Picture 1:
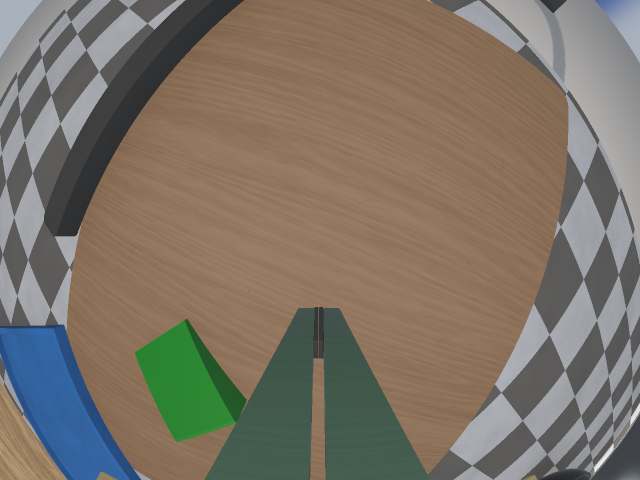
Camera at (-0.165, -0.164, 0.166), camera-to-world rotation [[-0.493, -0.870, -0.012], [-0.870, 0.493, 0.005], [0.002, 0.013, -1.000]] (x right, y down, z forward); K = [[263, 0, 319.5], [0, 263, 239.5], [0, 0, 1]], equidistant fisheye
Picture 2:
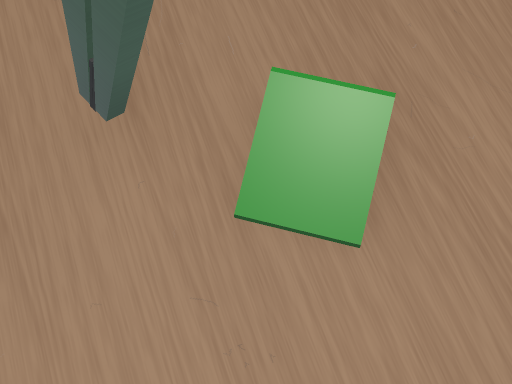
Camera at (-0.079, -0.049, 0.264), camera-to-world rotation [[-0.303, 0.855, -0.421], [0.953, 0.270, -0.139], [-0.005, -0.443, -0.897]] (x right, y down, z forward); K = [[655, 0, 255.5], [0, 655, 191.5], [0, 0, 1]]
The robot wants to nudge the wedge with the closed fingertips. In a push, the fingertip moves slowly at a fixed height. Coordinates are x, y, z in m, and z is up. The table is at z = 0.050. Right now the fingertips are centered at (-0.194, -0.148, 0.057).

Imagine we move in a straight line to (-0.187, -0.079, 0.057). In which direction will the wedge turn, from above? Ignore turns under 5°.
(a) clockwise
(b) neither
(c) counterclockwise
c
